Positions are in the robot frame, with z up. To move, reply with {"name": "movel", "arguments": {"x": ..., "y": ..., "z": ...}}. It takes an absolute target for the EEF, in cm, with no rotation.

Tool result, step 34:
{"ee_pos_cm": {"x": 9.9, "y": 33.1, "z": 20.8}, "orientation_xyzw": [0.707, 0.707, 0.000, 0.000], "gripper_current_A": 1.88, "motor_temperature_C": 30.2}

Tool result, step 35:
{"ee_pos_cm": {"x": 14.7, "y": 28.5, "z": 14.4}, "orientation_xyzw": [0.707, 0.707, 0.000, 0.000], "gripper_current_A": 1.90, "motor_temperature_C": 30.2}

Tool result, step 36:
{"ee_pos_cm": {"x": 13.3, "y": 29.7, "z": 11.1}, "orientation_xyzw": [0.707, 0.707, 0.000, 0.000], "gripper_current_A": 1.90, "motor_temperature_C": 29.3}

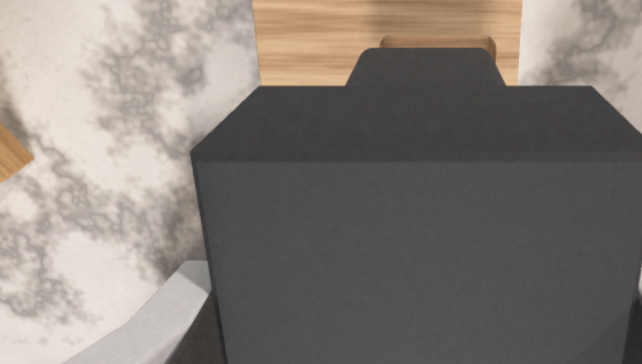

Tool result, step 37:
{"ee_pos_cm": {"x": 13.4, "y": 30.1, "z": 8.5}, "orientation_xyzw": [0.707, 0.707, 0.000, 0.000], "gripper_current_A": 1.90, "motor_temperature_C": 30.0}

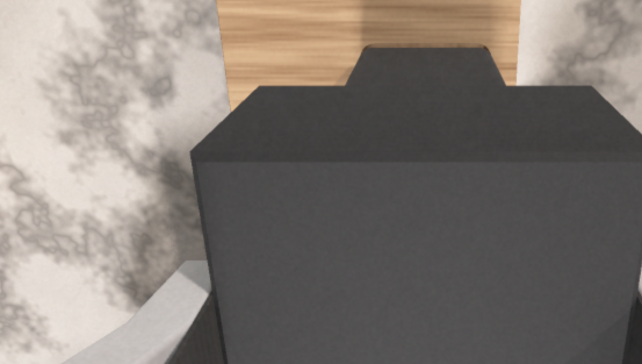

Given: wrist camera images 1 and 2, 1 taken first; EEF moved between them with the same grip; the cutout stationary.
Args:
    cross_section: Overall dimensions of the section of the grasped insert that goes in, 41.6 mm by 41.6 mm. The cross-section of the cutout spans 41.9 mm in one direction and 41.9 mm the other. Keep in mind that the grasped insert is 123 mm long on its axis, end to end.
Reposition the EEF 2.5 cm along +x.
{"name": "movel", "arguments": {"x": 15.9, "y": 30.1, "z": 8.5}}
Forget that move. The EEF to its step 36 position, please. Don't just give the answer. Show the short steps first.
Now at {"x": 13.4, "y": 30.1, "z": 8.5}
Move by {"x": -0.1, "y": -0.4, "z": 2.6}
x: 13.4 - 0.1 = 13.3
y: 30.1 - 0.4 = 29.7
z: 8.5 + 2.6 = 11.1
Answer: {"name": "movel", "arguments": {"x": 13.3, "y": 29.7, "z": 11.1}}
